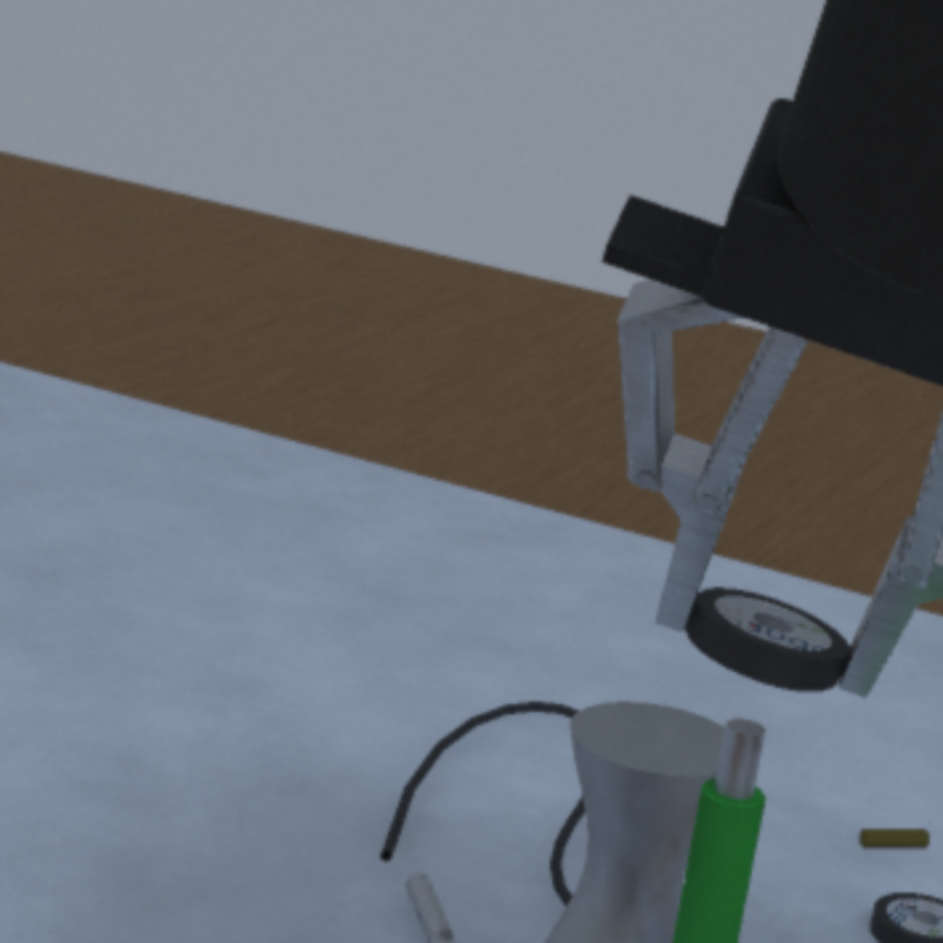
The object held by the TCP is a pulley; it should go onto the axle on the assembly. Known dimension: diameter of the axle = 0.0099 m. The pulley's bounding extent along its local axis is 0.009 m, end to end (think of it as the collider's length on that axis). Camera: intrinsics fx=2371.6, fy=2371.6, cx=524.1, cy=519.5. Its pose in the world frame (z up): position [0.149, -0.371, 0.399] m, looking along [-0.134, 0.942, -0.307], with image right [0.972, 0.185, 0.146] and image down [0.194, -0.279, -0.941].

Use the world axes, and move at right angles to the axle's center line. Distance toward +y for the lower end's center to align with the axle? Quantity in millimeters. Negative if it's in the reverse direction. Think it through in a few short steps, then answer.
Move to the right ≈ -0.3 mm, along [1.00, 0.03, 0.00]
Move further from the camera ≈ 3.1 mm, along [-0.03, 1.00, 0.00]
y: -0.3 × 0.03 + 3.1 × 1.0 = 3.1 mm
Answer: 3.1

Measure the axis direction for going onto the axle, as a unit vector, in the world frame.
[0.00, 0.00, -1.00]

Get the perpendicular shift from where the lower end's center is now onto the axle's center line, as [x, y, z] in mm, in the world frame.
[-0.4, 3.1, 0.0]

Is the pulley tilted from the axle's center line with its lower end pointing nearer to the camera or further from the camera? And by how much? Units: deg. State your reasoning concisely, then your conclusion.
If it were straight, the pulley would be seen about 70° from end-on
It's seen about 72° from end-on
Its upper end leans 72 - 70 = 2° further from the camera, so its lower end points nearer to the camera
Answer: 2° nearer

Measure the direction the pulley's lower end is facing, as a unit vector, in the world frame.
[-0.15, -0.03, -0.99]

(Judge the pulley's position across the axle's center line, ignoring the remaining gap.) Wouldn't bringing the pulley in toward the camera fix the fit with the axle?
No

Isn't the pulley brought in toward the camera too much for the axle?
Yes

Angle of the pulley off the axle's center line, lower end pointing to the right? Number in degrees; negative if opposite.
-9
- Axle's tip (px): (746, 727)
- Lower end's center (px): (760, 656)
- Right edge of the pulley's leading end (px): (837, 683)
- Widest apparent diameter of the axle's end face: 40 px
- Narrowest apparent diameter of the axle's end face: 15 px
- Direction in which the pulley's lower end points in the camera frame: [-0.30, 0.91, 0.29]
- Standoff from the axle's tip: 20.1 mm
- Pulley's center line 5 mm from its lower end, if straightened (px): (764, 637)
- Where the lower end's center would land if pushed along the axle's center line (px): (746, 731)
